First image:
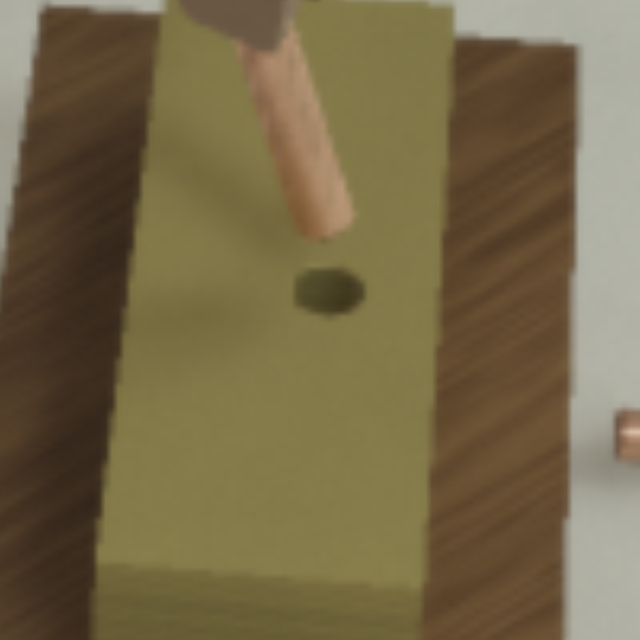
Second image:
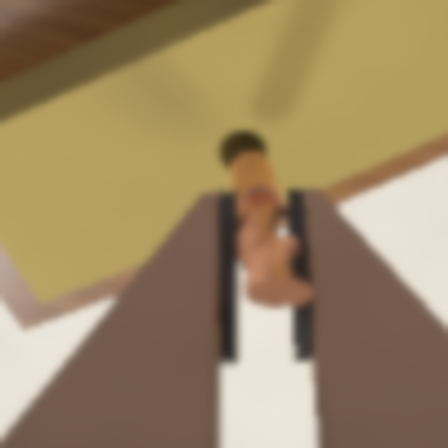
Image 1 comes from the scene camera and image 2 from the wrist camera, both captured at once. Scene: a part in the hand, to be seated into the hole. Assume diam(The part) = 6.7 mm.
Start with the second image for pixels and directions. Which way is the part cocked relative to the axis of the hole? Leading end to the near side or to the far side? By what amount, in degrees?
20 deg to the far side

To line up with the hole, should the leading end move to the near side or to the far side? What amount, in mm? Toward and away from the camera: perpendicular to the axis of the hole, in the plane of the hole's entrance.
1.0 mm to the far side
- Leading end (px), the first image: [326, 226]
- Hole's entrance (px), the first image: [326, 289]
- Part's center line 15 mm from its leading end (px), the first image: [290, 115]
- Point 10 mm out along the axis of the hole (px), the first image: [331, 222]
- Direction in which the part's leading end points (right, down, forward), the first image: [0.29, 0.83, 0.47]
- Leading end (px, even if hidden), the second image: [251, 171]
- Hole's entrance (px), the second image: [242, 151]
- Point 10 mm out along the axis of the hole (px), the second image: [246, 183]
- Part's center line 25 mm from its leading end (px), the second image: [259, 206]
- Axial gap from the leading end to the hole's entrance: 8.3 mm
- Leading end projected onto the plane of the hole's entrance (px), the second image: [248, 146]
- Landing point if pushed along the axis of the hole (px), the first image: [322, 281]

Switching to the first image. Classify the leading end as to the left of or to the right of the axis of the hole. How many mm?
0.6 mm left

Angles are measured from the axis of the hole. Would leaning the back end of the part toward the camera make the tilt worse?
No

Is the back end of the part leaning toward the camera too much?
No
